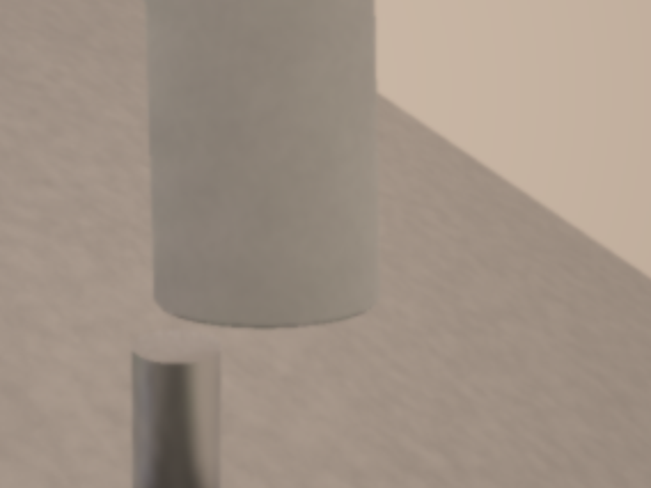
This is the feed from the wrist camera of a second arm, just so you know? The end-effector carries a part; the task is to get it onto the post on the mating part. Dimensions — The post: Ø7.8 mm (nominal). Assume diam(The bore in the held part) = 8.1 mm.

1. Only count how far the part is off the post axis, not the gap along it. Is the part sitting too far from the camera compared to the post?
No
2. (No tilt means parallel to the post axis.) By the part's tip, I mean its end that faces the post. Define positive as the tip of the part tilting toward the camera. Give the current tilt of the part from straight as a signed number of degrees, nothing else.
5
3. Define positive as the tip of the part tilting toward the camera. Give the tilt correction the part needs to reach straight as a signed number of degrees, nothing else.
-5
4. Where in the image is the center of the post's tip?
x=176, y=346
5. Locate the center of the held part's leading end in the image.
x=266, y=298
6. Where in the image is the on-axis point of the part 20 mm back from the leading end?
x=260, y=40
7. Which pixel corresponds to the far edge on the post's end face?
x=178, y=330
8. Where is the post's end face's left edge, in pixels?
x=131, y=345
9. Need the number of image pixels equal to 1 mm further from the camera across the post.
4.4
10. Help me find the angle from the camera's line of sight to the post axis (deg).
69°
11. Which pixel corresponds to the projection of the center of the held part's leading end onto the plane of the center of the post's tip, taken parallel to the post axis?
x=265, y=384
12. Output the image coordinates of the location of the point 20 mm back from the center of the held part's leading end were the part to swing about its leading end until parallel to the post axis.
x=269, y=41
